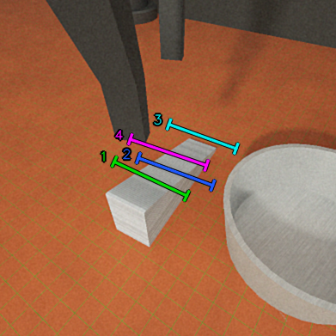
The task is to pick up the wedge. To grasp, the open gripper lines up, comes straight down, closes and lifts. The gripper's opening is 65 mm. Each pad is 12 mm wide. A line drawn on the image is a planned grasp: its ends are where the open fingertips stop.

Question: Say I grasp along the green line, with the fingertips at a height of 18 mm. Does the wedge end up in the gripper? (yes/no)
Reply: yes
